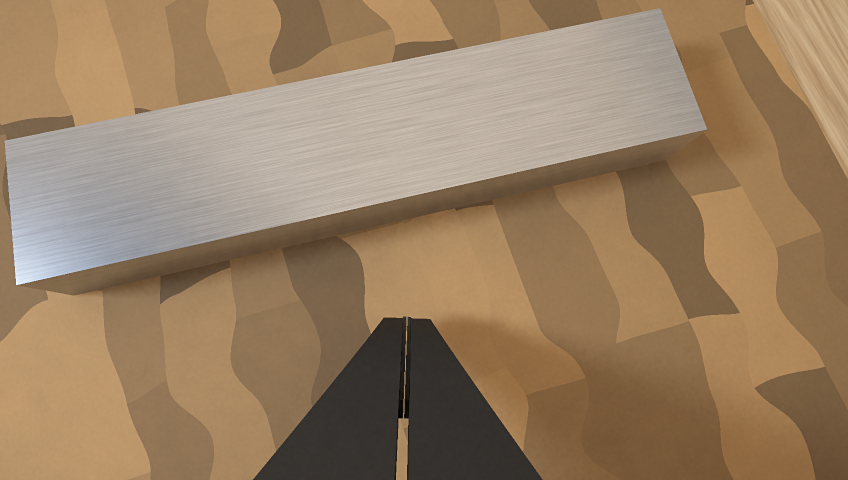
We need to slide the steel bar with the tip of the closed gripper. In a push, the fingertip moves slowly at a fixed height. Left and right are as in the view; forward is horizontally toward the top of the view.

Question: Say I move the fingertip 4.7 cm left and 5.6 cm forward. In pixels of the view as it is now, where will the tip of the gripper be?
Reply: [228, 107]

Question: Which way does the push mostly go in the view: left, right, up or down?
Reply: up

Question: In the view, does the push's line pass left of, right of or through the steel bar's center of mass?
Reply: Left of it

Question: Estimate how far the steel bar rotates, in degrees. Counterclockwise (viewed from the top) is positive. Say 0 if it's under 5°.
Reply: -26
